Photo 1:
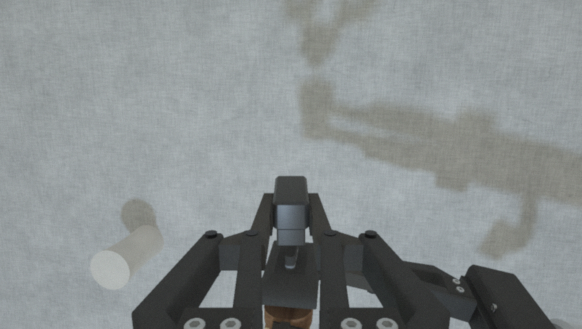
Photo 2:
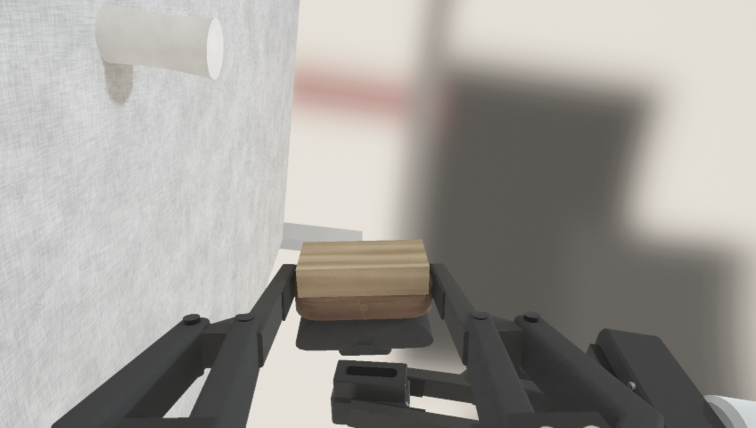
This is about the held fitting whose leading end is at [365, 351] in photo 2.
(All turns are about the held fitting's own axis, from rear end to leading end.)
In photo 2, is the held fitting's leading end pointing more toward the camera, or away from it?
away

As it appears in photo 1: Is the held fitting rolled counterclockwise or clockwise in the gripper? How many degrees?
0.1° clockwise
